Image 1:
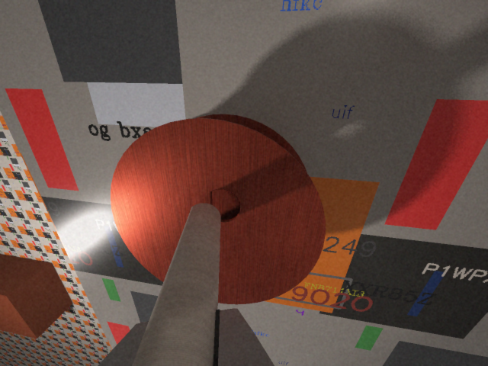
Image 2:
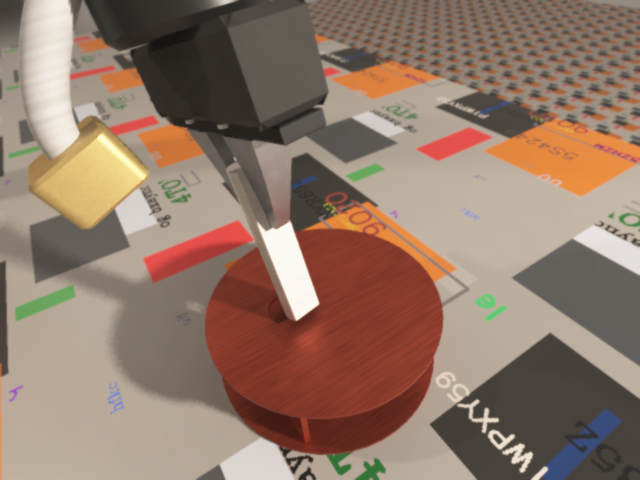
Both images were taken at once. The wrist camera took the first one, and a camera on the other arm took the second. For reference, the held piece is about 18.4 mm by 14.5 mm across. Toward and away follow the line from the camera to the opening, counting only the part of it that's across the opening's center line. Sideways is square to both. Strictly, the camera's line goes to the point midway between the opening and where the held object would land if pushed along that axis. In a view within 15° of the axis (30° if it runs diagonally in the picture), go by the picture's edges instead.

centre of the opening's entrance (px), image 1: (222, 206)
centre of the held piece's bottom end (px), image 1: (203, 218)
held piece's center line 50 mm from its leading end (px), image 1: (185, 307)
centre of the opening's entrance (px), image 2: (286, 308)
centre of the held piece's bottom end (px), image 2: (302, 308)
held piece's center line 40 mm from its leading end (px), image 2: (278, 246)
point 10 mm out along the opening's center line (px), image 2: (283, 296)
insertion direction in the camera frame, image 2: [0.06, 0.76, 0.65]
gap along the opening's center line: 5 mm
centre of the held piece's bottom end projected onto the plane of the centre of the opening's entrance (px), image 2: (303, 314)
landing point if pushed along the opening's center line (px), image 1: (207, 213)

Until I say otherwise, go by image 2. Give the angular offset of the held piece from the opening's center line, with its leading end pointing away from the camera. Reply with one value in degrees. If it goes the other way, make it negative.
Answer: -11

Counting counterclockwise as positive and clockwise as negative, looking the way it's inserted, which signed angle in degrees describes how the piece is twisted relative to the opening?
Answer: 7°

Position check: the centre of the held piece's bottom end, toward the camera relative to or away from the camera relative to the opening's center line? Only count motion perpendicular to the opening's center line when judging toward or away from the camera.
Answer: toward

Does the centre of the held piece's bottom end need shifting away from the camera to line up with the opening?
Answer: yes
